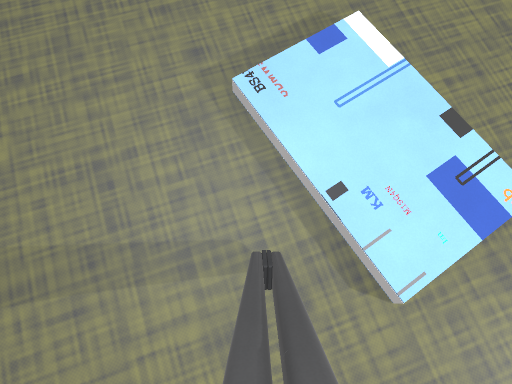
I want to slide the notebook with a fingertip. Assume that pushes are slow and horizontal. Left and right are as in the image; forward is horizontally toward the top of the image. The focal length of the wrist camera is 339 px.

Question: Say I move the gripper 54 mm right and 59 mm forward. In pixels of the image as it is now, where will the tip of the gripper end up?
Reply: (368, 146)

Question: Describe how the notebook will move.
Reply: It slides along with almost no turn.

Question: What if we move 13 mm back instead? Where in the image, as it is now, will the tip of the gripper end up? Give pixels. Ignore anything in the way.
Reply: (266, 290)
